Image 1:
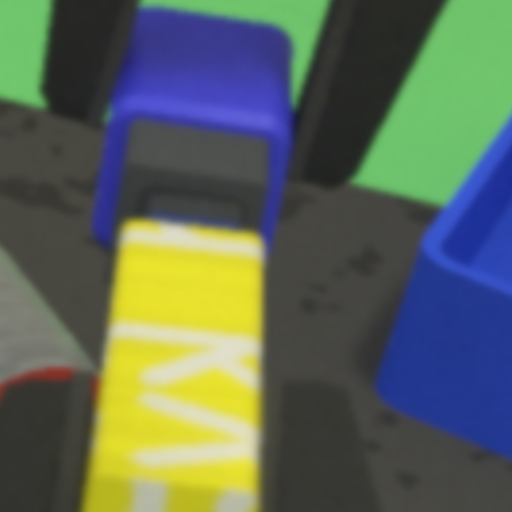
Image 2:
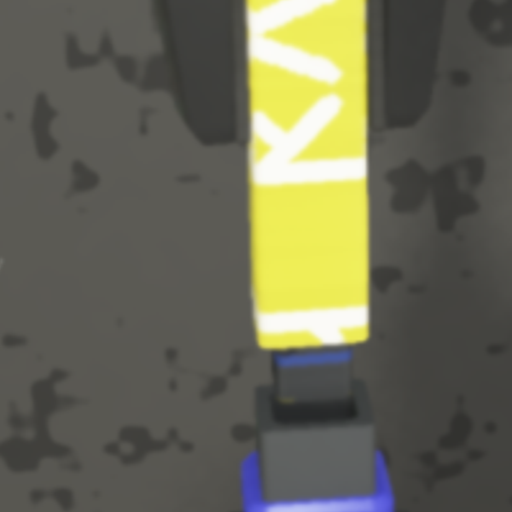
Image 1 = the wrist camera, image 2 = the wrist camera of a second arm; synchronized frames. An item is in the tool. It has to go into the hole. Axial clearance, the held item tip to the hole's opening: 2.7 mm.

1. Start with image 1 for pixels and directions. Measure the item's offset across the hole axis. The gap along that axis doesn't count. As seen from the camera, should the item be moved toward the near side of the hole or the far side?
far

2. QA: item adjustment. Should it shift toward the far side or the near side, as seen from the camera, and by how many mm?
Far side, 1.4 mm

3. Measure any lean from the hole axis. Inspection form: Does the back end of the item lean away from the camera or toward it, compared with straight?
The back end leans 5° toward the camera.

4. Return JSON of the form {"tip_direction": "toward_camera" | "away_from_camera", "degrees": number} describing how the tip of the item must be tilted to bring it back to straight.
{"tip_direction": "toward_camera", "degrees": 5}

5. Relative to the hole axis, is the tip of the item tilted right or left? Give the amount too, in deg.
0°

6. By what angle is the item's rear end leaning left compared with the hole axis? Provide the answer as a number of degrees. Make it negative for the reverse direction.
0

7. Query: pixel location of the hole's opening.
(186, 236)

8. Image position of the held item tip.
(190, 239)

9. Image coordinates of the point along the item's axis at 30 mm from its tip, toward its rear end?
(173, 447)

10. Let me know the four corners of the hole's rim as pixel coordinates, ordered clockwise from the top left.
(140, 182), (248, 198), (230, 290), (124, 274)

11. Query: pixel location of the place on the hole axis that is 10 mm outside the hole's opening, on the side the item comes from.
(179, 310)

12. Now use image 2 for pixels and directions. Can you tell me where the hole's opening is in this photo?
(313, 404)

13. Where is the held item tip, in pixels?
(311, 383)

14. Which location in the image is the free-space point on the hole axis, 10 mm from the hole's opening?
(310, 303)

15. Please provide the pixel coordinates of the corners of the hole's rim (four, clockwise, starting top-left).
(269, 390), (351, 385), (359, 419), (273, 425)

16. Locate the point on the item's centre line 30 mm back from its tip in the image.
(304, 73)

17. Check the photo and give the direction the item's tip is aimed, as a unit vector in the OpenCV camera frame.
[0.00, 0.93, 0.37]

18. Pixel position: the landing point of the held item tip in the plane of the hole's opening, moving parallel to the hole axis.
(312, 411)

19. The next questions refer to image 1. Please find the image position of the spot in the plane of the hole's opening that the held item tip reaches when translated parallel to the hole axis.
(192, 220)

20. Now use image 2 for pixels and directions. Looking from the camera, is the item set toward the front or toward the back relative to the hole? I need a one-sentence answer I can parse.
It is set toward the front.

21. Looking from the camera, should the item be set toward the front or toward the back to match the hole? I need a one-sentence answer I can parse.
It should be set toward the back.
